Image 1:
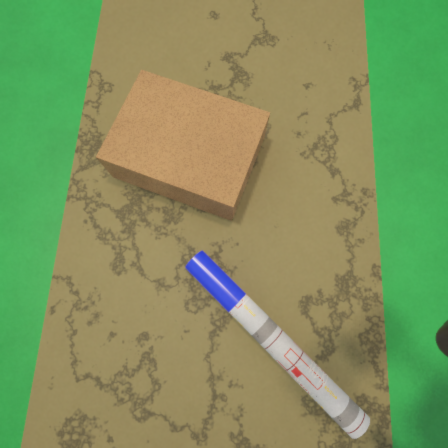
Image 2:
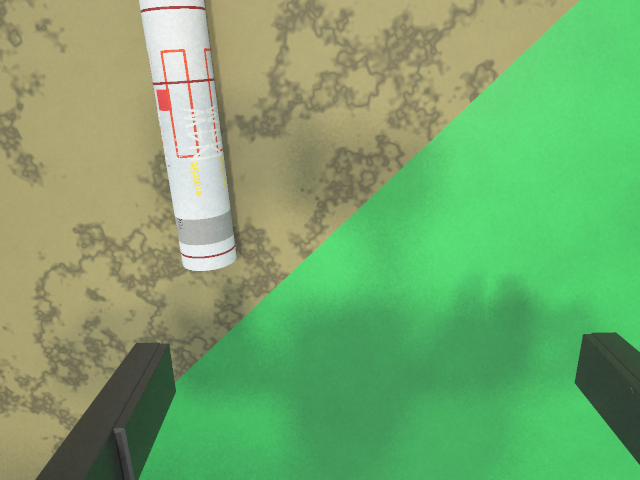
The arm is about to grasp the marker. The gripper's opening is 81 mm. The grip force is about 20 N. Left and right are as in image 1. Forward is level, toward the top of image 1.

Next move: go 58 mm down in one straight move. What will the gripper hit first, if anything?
The marker
